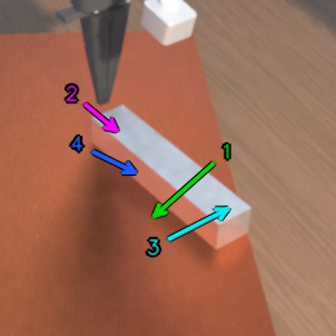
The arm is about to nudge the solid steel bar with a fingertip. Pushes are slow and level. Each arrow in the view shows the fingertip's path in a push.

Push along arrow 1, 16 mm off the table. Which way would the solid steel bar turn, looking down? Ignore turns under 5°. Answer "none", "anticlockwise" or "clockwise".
clockwise
